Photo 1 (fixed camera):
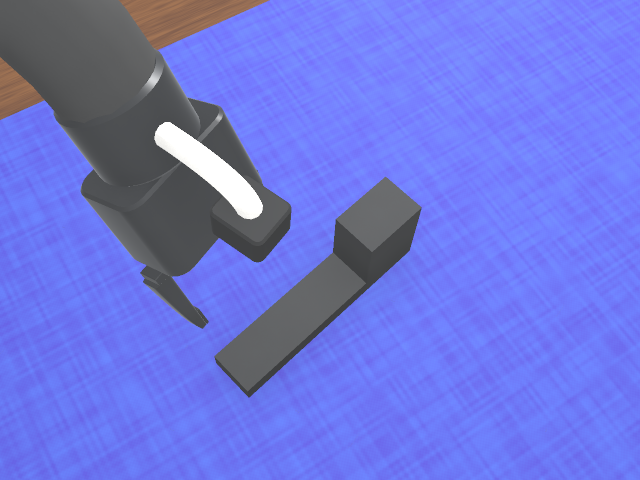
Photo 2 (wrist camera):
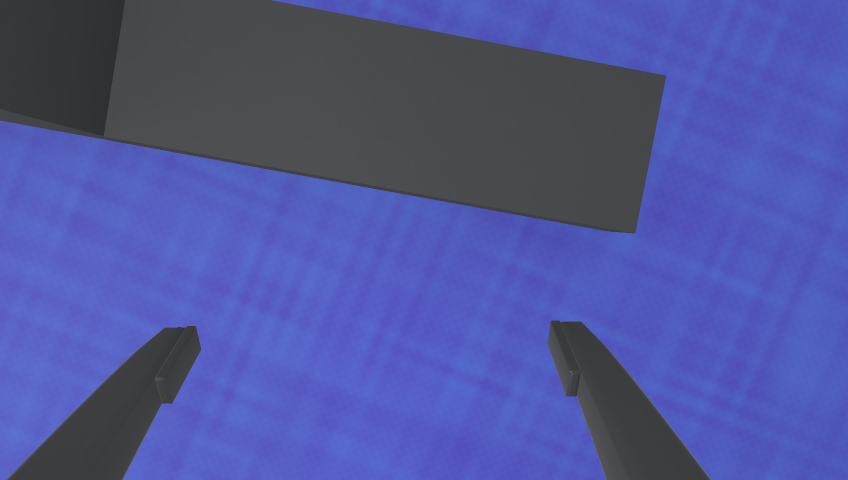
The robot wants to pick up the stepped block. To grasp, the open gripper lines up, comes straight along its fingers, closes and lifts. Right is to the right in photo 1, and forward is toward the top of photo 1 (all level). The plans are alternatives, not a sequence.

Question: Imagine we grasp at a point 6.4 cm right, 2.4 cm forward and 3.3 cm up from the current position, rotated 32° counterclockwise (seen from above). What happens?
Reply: A finger catches its edge, and pushes it aside.

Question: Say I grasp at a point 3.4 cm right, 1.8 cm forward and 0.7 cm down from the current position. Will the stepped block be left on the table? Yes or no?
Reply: Yes

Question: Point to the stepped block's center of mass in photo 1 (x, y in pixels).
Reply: (345, 267)

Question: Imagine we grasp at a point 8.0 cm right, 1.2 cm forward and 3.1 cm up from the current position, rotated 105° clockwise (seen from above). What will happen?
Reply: It's held firmly, and lifts cleanly.

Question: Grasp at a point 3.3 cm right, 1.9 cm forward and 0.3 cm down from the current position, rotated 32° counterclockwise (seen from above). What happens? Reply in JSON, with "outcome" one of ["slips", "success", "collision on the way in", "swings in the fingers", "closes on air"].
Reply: {"outcome": "collision on the way in"}

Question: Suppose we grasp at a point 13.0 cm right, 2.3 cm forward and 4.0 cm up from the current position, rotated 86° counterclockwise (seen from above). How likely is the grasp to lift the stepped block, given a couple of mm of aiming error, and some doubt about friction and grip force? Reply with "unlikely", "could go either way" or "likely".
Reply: unlikely

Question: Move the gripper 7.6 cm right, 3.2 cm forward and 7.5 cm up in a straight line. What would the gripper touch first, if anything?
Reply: Nothing

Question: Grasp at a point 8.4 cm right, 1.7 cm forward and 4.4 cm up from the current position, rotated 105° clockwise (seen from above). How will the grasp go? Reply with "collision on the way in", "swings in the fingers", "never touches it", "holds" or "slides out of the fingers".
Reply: holds

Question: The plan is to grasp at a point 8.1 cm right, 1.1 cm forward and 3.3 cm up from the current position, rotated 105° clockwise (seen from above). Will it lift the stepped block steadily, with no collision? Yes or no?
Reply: Yes
